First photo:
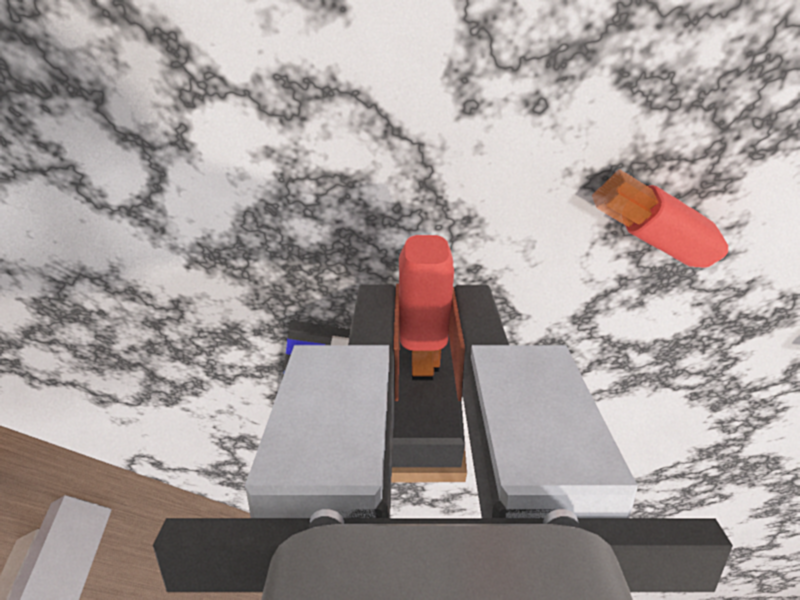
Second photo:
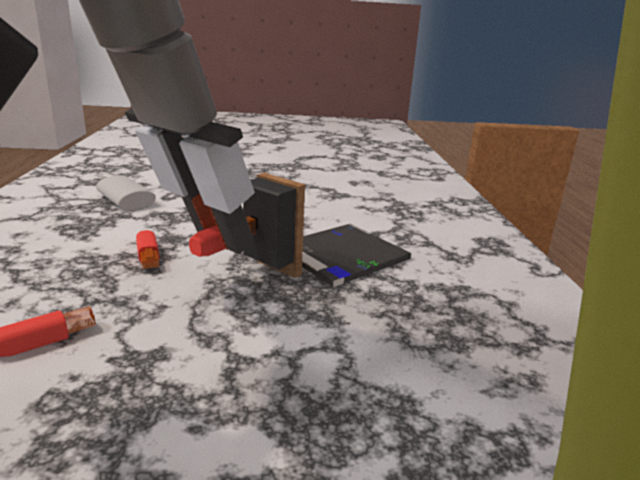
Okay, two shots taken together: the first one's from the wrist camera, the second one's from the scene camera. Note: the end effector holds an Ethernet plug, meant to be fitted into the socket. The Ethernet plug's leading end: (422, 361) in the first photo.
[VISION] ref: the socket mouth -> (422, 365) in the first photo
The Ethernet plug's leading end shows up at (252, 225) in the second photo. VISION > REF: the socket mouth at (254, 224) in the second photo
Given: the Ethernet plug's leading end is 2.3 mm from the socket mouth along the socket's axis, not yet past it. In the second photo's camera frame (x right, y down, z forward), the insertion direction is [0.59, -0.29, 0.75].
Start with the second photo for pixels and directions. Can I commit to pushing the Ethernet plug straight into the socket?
Yes. It's lined up and straight, so slide it straight in.
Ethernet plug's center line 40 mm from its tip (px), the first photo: (425, 275)
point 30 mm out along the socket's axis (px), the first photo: (424, 305)
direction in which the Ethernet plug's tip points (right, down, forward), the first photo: [0.00, 0.67, 0.74]
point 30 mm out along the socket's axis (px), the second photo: (221, 237)
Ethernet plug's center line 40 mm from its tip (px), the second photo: (207, 242)
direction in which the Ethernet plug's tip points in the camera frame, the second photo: [0.59, -0.29, 0.75]
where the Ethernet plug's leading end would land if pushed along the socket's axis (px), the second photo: (254, 224)
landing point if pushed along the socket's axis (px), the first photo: (422, 365)

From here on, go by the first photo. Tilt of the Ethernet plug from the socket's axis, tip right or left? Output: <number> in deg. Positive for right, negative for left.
0
